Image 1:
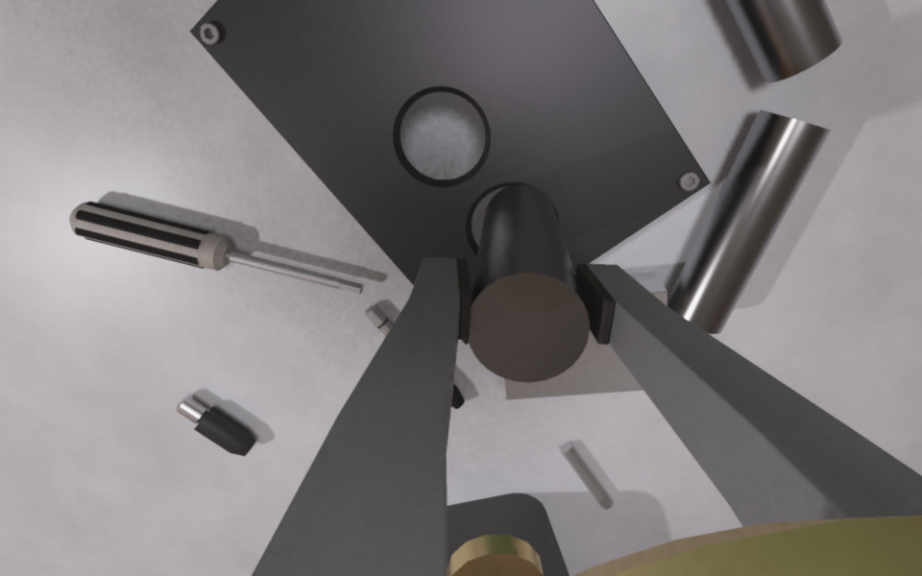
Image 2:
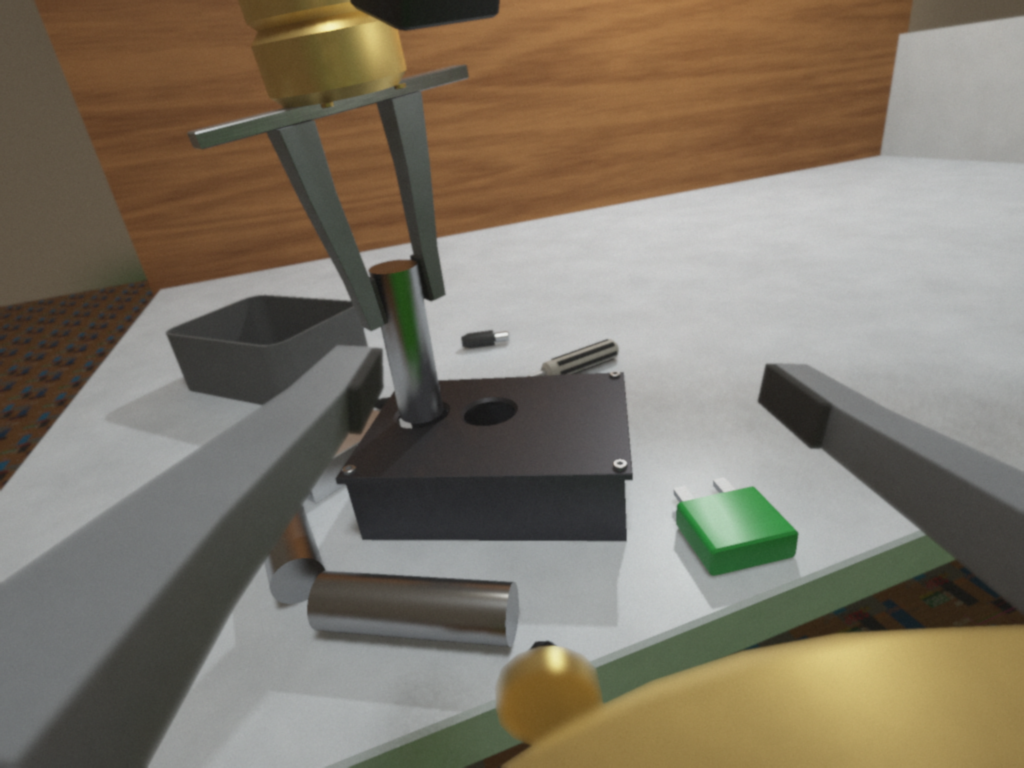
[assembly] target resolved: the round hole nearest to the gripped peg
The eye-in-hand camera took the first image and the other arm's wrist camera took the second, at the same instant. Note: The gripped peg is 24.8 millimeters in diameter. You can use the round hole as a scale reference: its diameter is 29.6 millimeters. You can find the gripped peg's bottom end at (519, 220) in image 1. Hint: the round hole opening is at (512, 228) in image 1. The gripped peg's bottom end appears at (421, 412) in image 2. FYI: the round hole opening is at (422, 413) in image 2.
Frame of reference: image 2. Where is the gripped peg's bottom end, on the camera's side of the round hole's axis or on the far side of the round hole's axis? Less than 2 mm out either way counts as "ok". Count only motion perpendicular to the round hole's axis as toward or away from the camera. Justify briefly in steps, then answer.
Image 2: tip at (421, 412), round hole at (422, 413)
Image 1: tip at (519, 220), round hole at (512, 228)
Let g be the gap along the axis, d the offset away from image 2's camera, and s the offset to the right in image 2
s ≈ 0.0 mm
In image 2 it looks 0.7 mm out along the axis: 0.89 g + 0.46 d = 0.7
In image 1 it looks -2.9 mm out along the axis: 0.3 g + 0.8 d - 0.52 s = -2.9
Solving: g = 3.3 mm, d = -4.9 mm
Answer: camera's side
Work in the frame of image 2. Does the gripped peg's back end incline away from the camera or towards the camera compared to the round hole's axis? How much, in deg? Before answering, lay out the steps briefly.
If it were straight, the gripped peg would be seen about 62° from end-on
It's seen about 61° from end-on
Its back end leans 62 - 61 = 1° towards the camera, so its tip points away from the camera
Answer: 1° towards
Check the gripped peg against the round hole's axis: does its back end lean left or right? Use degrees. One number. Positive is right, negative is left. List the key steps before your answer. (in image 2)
Tip at (421, 412)
50 mm back along its center line: (405, 331)
If it were straight, that would be at (404, 330)
The difference has a component of 1.0 px right
At about 1.9 px/mm, that's 1.0 / 1.9 = 0.5 mm
Its back end leans asin(0.5 / 50) = 1° that way, so its tip points left
Answer: 1
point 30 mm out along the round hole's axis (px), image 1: (512, 257)
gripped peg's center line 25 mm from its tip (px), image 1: (521, 241)
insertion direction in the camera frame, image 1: [0.08, -0.40, 0.91]
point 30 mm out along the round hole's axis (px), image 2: (412, 366)
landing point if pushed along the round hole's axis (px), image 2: (422, 417)
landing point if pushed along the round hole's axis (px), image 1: (519, 217)
